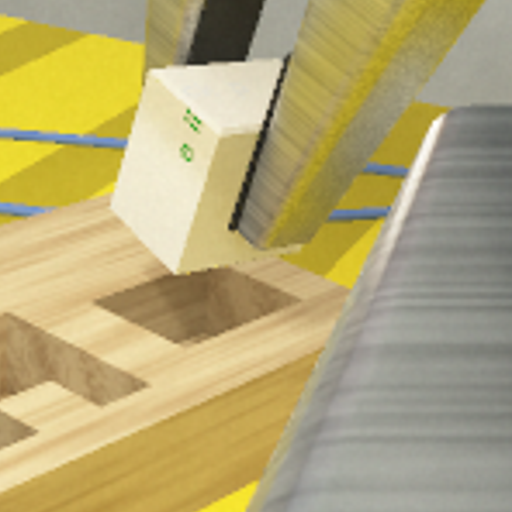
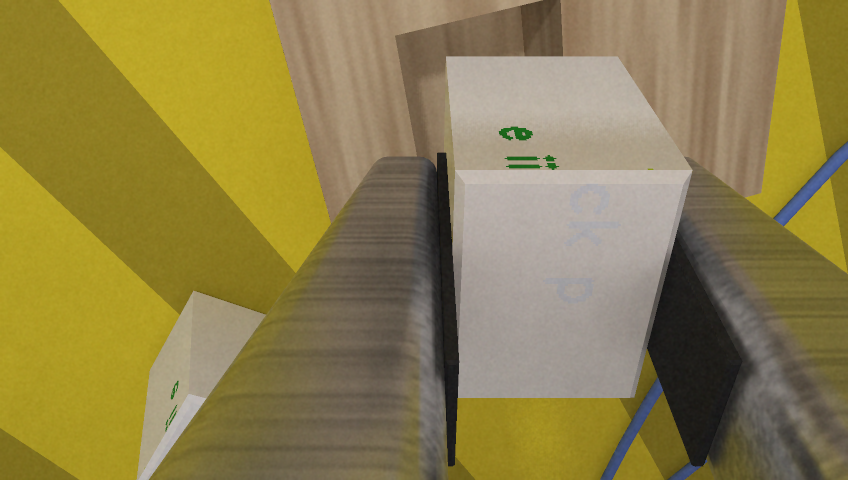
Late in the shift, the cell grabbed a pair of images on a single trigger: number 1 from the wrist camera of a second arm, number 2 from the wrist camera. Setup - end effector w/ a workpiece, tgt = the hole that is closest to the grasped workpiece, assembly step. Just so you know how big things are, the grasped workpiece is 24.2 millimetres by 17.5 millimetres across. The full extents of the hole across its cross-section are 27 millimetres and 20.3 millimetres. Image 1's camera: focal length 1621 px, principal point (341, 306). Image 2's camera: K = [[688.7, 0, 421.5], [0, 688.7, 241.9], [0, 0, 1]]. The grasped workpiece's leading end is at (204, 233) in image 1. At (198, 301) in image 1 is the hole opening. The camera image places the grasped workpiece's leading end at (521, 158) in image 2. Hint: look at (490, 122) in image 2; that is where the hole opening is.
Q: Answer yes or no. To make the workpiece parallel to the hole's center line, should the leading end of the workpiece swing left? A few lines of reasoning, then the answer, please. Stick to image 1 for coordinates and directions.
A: Leading end at (204, 233)
20 mm back along its center line: (241, 122)
If it were straight, that would be at (214, 109)
The difference has a component of 27.4 px right
At about 6.87 px/mm, that's 27.4 / 6.87 = 4.0 mm
Its rear end leans asin(4.0 / 20) = 12° that way, so its leading end points left
Answer: No

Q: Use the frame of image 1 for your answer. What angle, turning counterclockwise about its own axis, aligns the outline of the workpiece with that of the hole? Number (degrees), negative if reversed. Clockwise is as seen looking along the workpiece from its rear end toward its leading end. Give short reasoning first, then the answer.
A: Across its leading end, its midline runs from (175, 204) to (235, 263)
Matched to the hole, that would run from (169, 206) to (241, 262)
So it's rolled about 9° clockwise
Answer: 9

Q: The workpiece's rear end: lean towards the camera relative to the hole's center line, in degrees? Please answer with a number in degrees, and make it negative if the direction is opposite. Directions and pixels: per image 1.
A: 9

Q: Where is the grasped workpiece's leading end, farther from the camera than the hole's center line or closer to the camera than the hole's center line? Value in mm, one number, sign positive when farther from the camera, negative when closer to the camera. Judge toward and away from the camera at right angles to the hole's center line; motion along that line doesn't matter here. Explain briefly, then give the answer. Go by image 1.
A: Image 1: leading end at (204, 233), hole at (198, 301)
Image 2: leading end at (521, 158), hole at (490, 122)
Let g be the gap along the axis, d the offset away from image 1's camera, and s the offset to the right in image 1
s ≈ 0.1 mm
In image 1 it looks 10.3 mm out along the axis: 0.91 g + 0.42 d = 10.3
In image 2 it looks 5.3 mm out along the axis: 0.49 g + 0.86 d + 0.15 s = 5.3
Solving: g = 11.5 mm, d = -0.4 mm
Answer: -0.4

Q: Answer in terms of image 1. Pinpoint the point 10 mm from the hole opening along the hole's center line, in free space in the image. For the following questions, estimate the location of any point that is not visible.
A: (203, 242)

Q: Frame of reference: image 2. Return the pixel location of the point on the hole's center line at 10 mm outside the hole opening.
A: (519, 153)

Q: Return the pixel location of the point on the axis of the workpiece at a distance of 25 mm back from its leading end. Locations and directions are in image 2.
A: (556, 301)

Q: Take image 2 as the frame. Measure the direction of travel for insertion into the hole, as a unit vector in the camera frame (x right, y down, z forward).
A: [-0.25, -0.51, 0.82]

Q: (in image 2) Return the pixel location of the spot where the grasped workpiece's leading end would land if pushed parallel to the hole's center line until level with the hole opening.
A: (487, 121)

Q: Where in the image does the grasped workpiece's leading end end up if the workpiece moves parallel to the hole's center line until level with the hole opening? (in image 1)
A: (199, 302)
